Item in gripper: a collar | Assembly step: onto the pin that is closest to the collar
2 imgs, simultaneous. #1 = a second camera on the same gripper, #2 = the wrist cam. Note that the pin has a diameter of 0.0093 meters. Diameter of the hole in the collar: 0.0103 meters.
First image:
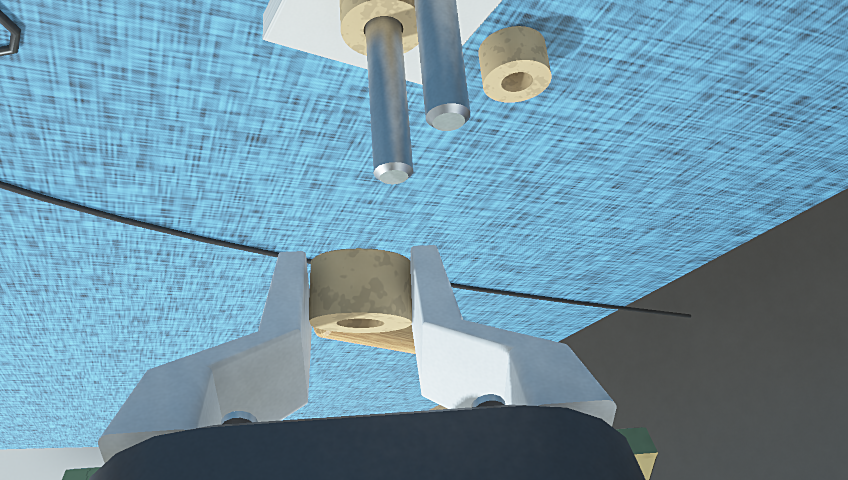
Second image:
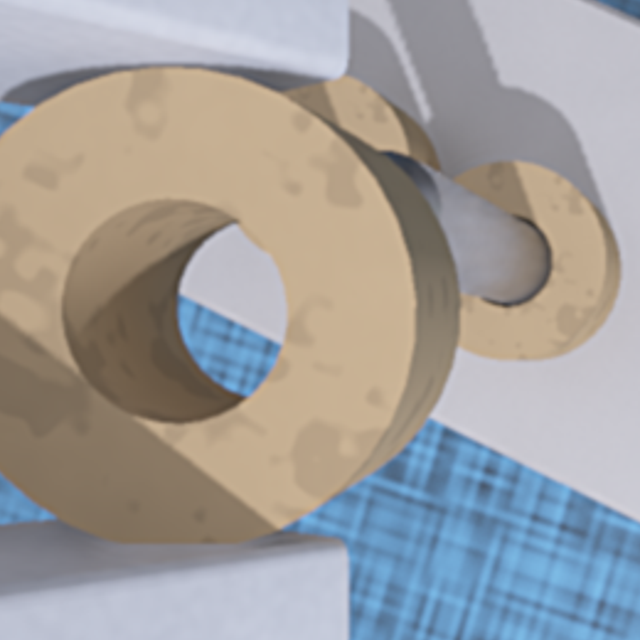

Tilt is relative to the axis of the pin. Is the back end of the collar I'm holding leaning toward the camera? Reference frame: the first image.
No.
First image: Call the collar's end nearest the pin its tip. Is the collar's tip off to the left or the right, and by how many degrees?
The right, 4°
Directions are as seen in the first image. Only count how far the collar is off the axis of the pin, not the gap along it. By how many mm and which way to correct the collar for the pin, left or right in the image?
8.5 mm right
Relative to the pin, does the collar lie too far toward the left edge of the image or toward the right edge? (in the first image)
It lies too far toward the left edge.
